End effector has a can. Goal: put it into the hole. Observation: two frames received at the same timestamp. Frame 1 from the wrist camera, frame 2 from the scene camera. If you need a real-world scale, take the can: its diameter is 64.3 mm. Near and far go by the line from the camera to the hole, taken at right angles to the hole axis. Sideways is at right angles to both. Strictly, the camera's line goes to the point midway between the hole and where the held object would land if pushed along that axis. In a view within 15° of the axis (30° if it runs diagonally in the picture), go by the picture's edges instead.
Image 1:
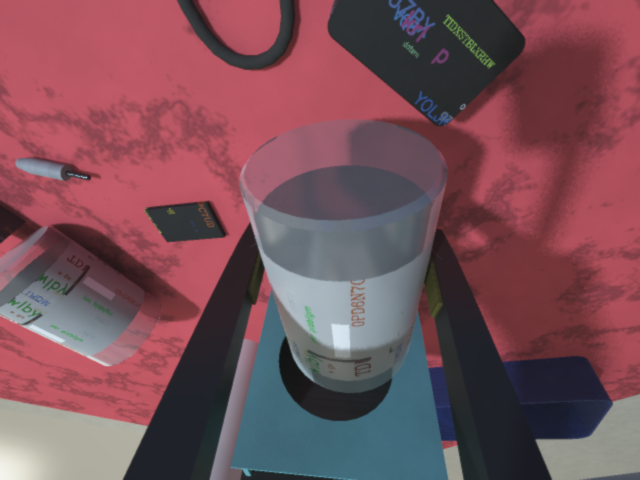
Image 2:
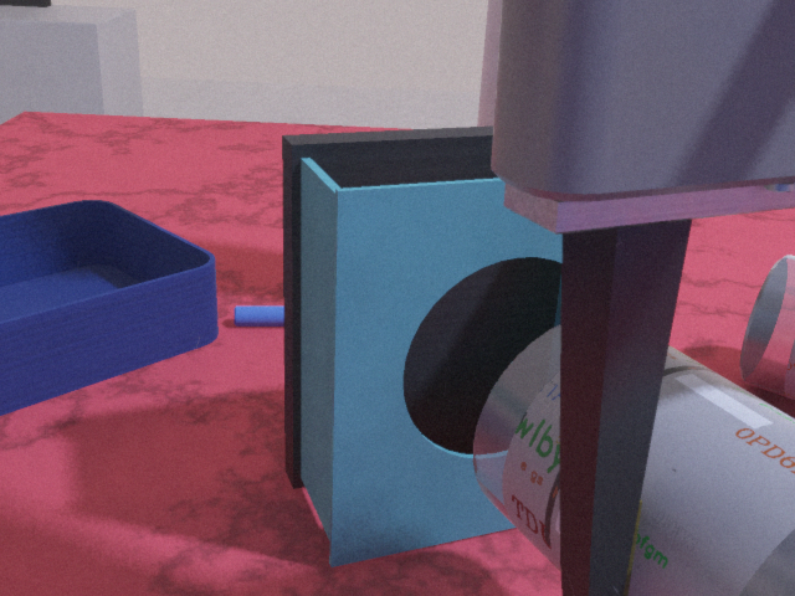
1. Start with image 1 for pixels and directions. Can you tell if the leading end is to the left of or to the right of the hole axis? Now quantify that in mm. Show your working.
Leading end at [348, 332], hole at [336, 357]
Gap along the axis ≈ 39.0 mm
Pushed straight in, it lands at [340, 363]
Its miss has a component of 5.6 px to the right
Scale that way ≈ 1.59 px/mm
Offset = 5.6 / 1.59 = 3.5 mm
Final answer: 3.5 mm right
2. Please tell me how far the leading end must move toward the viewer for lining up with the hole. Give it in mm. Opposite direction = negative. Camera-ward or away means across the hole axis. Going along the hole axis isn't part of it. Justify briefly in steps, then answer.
Image 1: leading end at [348, 332], hole at [336, 357]
Image 2: leading end at [563, 414], hole at [508, 362]
Let g be the gap along the axis, d the offset away from image 1's camera, and s the offset to the right in image 1
s ≈ 3.5 mm
In image 1 it looks 13.7 mm out along the axis: 0.43 g + 0.9 d - 0.02 s = 13.7
In image 2 it looks 21.4 mm out along the axis: 0.64 g + 0.45 d - 0.62 s = 21.4
Solving: g = 39.3 mm, d = -3.5 mm
Final answer: -3.5
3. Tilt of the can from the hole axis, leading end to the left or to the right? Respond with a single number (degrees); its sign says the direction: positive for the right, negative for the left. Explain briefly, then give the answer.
Leading end at [348, 332]
50 mm back along its center line: [345, 272]
If it were straight, that would be at [362, 274]
The difference has a component of 17.1 px to the left
At about 2.33 px/mm, that's 17.1 / 2.33 = 7.3 mm
Its back end leans asin(7.3 / 50) = 8° that way, so its leading end points to the right
Final answer: 8
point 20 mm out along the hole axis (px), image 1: [339, 342]
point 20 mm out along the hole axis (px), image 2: [538, 392]
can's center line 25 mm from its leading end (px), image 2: [623, 461]
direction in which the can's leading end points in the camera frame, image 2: [-0.48, -0.39, 0.78]
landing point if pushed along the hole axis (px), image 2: [501, 352]
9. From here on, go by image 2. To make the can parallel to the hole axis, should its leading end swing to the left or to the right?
right
